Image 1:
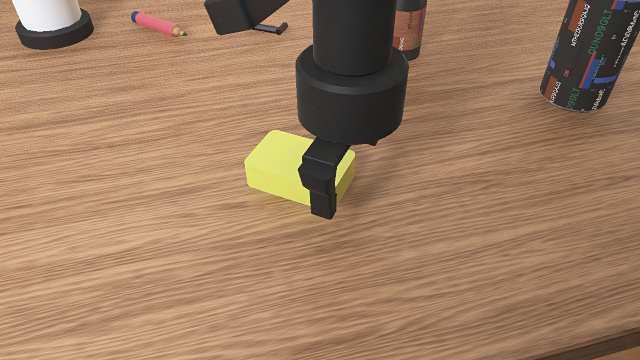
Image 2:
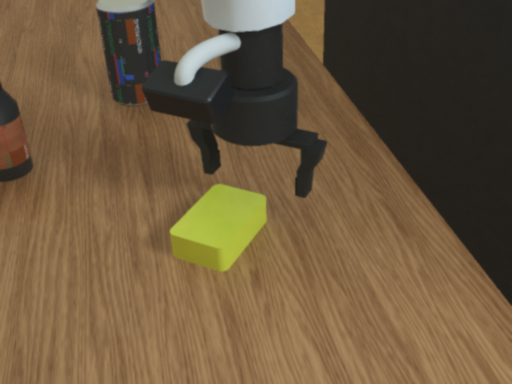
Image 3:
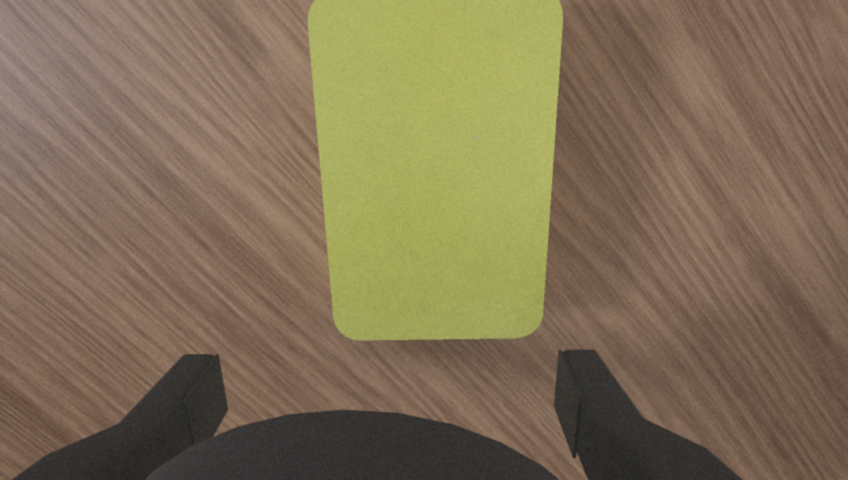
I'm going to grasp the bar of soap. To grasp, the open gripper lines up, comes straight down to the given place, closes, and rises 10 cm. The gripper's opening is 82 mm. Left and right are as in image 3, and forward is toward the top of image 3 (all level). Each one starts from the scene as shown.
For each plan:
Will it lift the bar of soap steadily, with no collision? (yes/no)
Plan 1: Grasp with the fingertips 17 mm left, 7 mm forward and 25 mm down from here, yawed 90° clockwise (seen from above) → no
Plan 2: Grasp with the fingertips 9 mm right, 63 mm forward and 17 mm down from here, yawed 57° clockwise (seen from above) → no
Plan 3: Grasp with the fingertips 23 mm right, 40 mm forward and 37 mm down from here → no
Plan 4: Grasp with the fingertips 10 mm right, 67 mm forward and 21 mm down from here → yes
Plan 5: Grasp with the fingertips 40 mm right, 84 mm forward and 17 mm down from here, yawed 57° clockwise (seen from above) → no
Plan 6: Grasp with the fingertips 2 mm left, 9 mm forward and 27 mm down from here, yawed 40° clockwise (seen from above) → no
